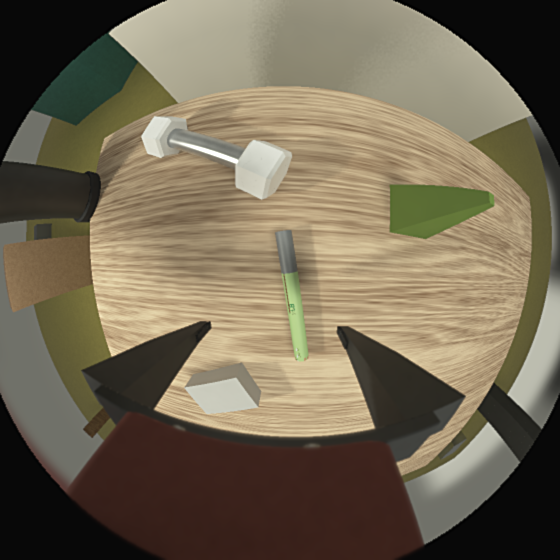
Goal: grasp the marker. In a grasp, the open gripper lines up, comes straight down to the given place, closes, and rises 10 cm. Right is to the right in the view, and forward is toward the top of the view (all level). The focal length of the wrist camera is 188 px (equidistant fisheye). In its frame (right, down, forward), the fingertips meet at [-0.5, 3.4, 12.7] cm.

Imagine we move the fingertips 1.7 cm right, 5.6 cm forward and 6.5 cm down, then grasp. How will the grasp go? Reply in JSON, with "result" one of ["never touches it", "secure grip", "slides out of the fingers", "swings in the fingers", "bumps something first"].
{"result": "secure grip"}

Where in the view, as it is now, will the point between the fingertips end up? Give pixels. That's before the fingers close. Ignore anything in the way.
[295, 244]

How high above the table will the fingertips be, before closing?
0.8 cm
